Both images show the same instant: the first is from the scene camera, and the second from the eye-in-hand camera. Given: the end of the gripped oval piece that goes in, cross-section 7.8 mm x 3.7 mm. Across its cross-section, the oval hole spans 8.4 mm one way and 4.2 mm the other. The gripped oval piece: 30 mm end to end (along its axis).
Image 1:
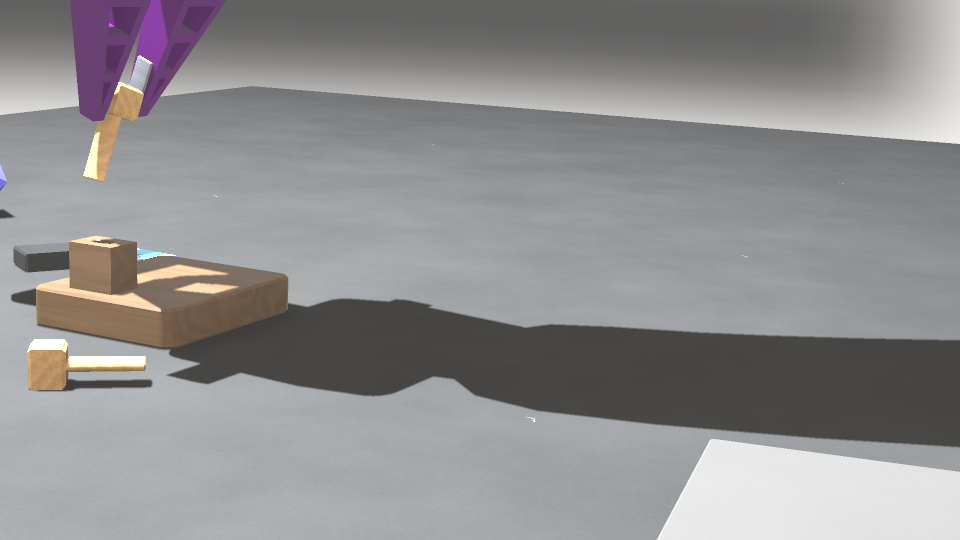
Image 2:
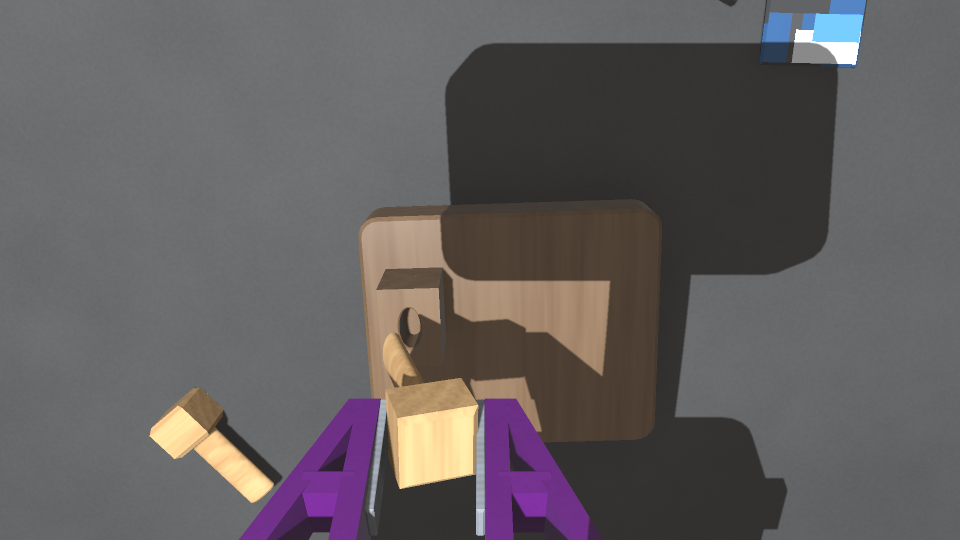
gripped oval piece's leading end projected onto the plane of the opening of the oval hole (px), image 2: (404, 314)
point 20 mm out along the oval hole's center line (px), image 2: (398, 370)
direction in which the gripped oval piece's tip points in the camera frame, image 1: [-0.25, 0.97, -0.05]
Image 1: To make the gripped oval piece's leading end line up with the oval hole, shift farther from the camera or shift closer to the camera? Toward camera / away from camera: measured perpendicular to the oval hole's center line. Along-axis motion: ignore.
closer
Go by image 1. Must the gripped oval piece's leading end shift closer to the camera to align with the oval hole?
yes
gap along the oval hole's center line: 18.9 mm
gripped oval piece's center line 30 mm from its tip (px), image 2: (440, 449)
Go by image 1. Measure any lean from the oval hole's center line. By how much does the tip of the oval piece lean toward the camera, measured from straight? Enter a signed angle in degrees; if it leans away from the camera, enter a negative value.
11°
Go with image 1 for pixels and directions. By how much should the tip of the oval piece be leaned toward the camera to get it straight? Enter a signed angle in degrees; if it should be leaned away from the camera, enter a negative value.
-11°
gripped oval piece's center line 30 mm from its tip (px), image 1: (119, 85)
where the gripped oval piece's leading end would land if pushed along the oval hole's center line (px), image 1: (93, 240)
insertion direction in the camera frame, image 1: [-0.04, 0.98, 0.20]
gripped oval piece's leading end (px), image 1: (93, 179)
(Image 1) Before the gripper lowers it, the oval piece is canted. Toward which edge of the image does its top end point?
Right
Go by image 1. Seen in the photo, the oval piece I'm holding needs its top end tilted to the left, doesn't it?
Yes
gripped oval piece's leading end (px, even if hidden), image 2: (393, 352)
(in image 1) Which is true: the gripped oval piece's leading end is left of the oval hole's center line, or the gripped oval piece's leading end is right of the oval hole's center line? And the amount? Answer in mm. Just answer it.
left, 2.8 mm
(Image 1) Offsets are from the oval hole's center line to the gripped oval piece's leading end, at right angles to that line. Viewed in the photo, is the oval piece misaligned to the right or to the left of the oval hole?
Left
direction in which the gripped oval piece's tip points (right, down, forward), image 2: [-0.32, -0.33, 0.89]
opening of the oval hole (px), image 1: (103, 241)
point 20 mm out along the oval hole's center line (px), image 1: (102, 177)
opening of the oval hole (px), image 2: (409, 328)
